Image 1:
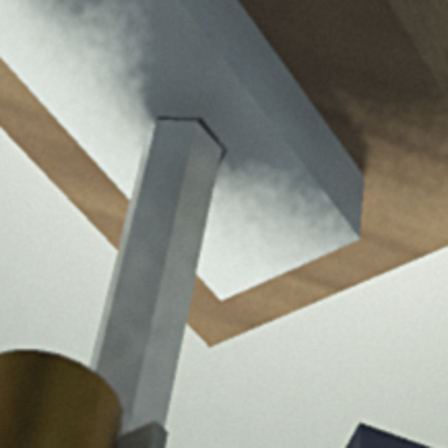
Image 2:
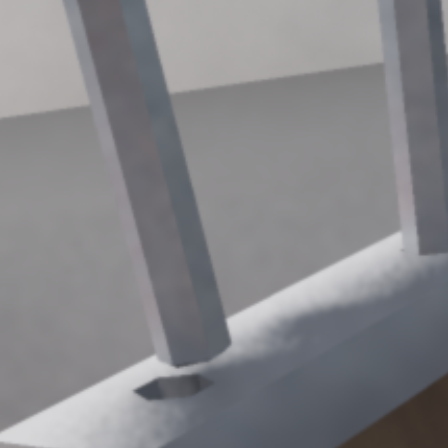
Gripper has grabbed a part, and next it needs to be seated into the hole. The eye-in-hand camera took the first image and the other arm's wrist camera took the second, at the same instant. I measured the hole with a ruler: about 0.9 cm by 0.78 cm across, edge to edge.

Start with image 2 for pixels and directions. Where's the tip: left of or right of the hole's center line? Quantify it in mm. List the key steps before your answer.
Tip at (195, 355), hole at (173, 386)
Gap along the axis ≈ 2.9 mm
Pushed straight in, it lands at (199, 381)
Its miss has a component of 26.1 px right
Scale that way ≈ 9.43 px/mm
Offset = 26.1 / 9.43 = 2.8 mm
Answer: 2.8 mm right
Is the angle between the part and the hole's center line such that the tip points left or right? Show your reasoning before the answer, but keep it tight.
Tip at (195, 355)
30 mm back along its center line: (124, 80)
If it were straight, that would be at (158, 73)
The difference has a component of 34.1 px left
At about 9.82 px/mm, that's 34.1 / 9.82 = 3.5 mm
Its tail end leans asin(3.5 / 30) = 7° that way, so its tip points right
Answer: Right
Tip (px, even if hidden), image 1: (183, 144)
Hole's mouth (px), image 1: (185, 149)
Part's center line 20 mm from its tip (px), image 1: (150, 290)
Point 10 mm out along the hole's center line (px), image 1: (172, 210)
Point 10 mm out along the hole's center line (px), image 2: (161, 295)
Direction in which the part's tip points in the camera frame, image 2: [0.24, 0.95, 0.22]
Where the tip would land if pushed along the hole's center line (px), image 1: (187, 127)
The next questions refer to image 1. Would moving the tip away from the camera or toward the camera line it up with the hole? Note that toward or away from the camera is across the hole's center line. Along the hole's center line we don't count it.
Away
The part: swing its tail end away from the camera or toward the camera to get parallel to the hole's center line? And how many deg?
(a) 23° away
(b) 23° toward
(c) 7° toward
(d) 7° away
c
